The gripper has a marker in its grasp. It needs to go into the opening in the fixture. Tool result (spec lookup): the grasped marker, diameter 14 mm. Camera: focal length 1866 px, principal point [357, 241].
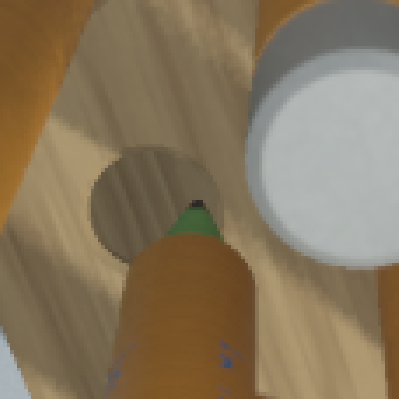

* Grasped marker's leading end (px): [198, 204]
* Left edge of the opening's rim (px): [88, 202]
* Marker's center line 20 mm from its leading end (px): [193, 263]
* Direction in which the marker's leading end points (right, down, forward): [-0.05, -0.34, 0.94]
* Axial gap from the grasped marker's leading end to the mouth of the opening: 1.7 mm
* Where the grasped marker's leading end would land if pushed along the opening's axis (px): [198, 199]

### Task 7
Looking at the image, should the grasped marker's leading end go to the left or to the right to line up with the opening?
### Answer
Left

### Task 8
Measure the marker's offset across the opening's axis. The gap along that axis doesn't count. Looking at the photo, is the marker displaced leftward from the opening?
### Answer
No

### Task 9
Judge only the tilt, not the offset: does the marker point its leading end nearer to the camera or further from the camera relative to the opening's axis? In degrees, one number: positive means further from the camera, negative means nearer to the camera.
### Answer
1.5

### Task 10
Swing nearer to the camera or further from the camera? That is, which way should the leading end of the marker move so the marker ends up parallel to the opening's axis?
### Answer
Nearer

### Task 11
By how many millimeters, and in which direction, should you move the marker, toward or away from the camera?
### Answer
2.9 mm away from the camera
